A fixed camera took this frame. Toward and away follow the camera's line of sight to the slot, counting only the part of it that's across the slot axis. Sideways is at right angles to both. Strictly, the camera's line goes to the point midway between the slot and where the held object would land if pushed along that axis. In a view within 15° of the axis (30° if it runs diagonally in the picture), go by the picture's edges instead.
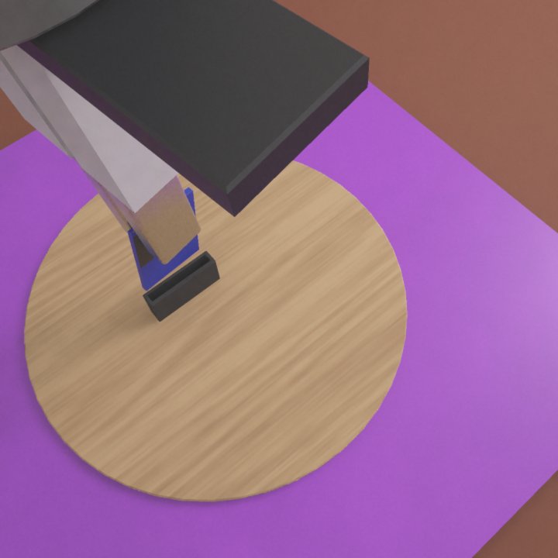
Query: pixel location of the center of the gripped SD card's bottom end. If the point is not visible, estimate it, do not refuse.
[171, 268]
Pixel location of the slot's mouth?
[179, 277]
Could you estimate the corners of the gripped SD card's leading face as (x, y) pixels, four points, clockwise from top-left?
[142, 287], [195, 246], [199, 249], [146, 291]
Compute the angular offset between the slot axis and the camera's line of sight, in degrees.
29.4°
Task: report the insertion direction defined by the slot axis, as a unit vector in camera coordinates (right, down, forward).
[0.03, 0.45, 0.89]
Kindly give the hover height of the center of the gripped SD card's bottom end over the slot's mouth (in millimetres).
6 mm
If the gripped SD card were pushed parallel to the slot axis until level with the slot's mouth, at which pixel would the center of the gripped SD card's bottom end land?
[174, 276]
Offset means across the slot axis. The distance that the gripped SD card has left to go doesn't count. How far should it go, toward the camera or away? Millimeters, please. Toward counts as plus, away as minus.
+1 mm
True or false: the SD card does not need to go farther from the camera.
True
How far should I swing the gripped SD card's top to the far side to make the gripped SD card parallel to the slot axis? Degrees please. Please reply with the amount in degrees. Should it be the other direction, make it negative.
-2.6
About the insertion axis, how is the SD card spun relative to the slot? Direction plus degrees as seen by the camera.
CCW 7.7°
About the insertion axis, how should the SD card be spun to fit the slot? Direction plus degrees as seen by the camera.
CW 7.7°
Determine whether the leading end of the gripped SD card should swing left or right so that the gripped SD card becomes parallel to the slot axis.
Right
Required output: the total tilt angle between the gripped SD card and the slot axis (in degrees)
7.1°
